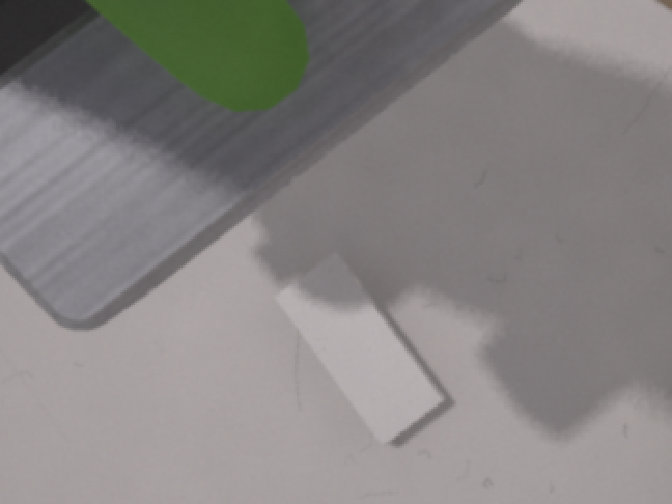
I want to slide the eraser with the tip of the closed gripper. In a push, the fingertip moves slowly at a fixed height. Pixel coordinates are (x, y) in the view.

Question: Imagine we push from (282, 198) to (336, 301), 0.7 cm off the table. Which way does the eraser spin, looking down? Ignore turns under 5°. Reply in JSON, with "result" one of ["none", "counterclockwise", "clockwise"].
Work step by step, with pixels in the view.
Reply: In the view, it goes mostly down.
The center of mass is at (361, 348).
The push's line passes through the center of mass.
Pushing down, through the center of mass, slides it with almost no turn.
Answer: {"result": "none"}
